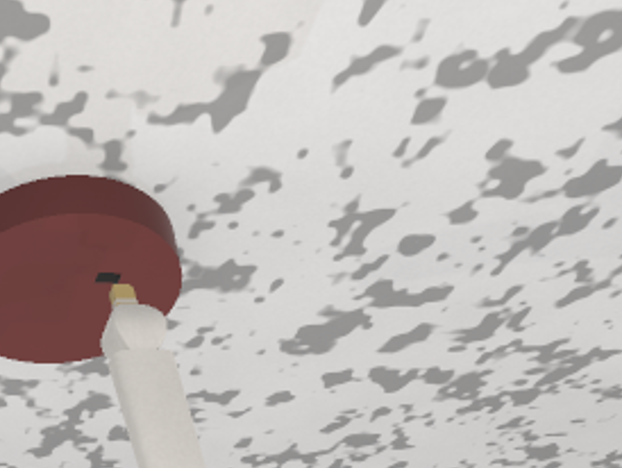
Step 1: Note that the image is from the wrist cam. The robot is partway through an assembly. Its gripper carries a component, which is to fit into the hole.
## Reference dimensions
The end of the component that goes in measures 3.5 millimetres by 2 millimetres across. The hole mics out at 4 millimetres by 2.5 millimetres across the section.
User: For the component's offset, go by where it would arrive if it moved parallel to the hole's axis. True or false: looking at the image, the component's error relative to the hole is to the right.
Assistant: True
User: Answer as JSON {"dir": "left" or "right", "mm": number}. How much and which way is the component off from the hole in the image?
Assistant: {"dir": "right", "mm": 2}
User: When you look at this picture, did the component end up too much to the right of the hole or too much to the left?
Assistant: right
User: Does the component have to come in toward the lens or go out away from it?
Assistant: out
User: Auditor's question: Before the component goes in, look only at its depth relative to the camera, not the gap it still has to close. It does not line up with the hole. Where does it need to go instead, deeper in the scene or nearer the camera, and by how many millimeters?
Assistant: Deeper in the scene, 5 mm
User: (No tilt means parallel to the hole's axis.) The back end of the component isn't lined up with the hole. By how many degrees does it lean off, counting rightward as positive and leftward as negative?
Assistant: +5°
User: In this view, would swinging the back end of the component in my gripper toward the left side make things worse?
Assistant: No
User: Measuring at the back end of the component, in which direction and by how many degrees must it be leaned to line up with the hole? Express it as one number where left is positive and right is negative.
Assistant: +5°
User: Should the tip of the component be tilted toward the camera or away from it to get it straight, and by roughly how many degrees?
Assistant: Toward the camera, 2°
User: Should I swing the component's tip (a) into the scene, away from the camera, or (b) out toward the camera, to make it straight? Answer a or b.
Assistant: b
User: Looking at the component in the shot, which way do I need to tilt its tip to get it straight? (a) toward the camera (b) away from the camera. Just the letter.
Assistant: a
